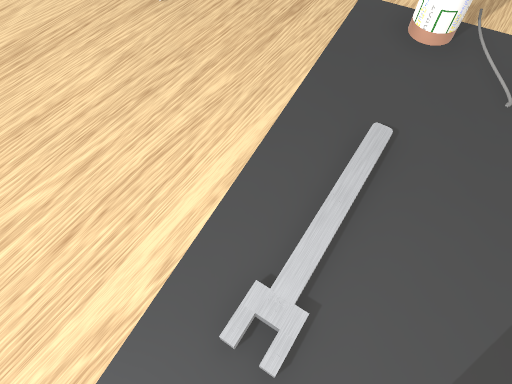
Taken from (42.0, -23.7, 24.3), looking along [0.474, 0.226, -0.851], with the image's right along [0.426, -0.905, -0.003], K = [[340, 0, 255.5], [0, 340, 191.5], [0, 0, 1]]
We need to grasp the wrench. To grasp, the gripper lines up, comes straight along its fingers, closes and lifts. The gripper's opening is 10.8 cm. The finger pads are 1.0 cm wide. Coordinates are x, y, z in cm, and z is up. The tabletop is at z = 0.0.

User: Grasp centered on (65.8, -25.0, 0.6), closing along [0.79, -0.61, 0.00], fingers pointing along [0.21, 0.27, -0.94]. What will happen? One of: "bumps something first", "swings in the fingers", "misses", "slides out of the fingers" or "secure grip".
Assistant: slides out of the fingers
